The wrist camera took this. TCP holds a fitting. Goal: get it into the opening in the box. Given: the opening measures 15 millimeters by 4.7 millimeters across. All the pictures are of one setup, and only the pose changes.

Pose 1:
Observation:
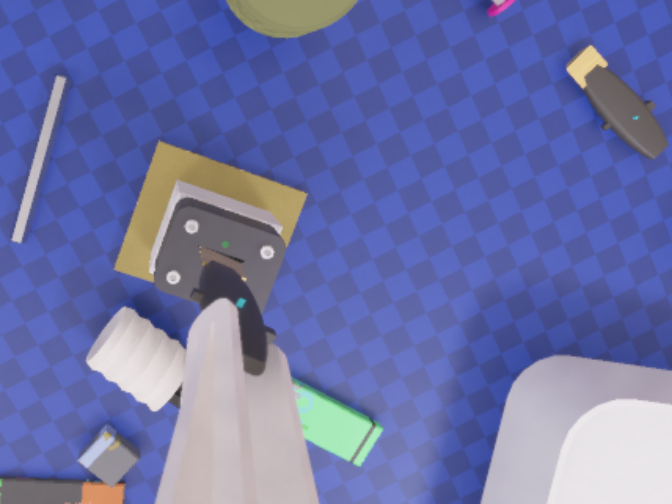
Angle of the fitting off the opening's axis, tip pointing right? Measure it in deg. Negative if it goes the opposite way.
-2
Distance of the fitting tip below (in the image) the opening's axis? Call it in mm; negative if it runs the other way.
-7
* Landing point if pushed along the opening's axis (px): [211, 237]
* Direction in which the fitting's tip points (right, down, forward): [-0.09, -0.30, 0.95]
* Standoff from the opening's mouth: 24 mm

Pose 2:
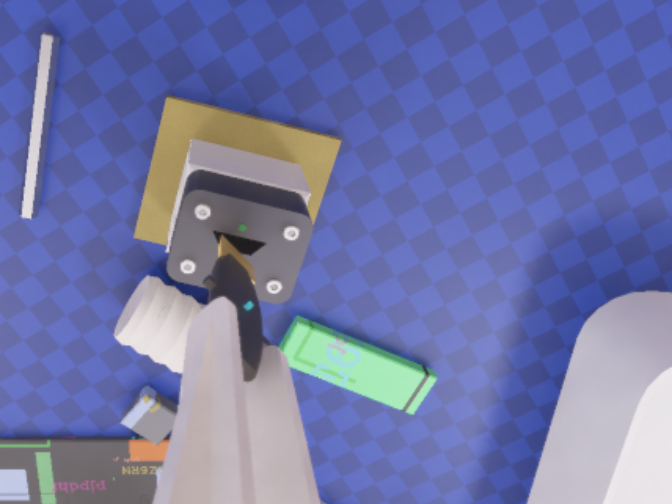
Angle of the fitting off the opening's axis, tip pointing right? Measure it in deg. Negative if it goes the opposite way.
0
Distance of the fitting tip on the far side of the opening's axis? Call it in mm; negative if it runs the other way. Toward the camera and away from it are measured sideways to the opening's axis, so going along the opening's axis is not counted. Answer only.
+1
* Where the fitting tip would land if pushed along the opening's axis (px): [232, 247]
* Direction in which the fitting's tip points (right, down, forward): [0.02, -0.34, 0.94]
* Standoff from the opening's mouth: 4 mm

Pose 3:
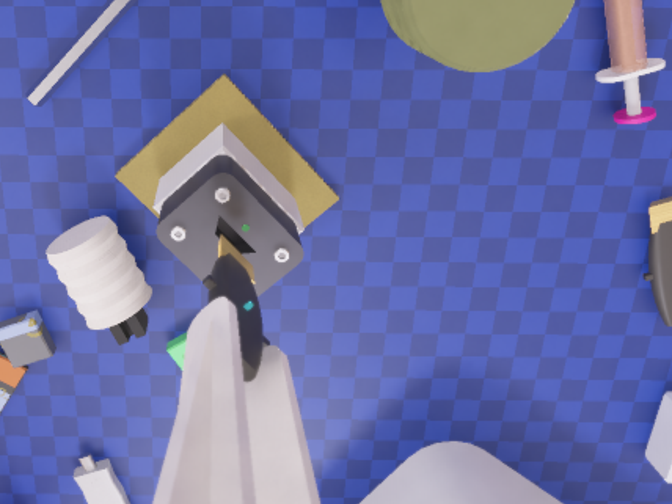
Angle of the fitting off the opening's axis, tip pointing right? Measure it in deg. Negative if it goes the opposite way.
0
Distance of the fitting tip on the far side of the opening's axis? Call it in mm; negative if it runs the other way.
0
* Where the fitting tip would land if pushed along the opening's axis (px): [231, 239]
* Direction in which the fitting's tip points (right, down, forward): [0.02, -0.34, 0.94]
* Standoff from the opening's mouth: 9 mm
